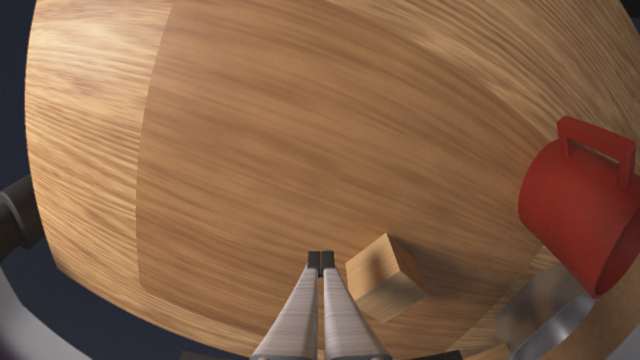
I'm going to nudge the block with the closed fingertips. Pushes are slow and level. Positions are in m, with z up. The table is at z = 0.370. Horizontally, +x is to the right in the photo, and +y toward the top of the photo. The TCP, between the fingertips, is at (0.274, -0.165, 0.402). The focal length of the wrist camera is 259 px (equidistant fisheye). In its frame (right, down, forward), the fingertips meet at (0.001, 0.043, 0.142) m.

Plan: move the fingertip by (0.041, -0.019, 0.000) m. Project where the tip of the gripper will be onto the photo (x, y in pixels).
(387, 277)

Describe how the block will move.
It slides, and turns clockwise by about 25° (seen from above).
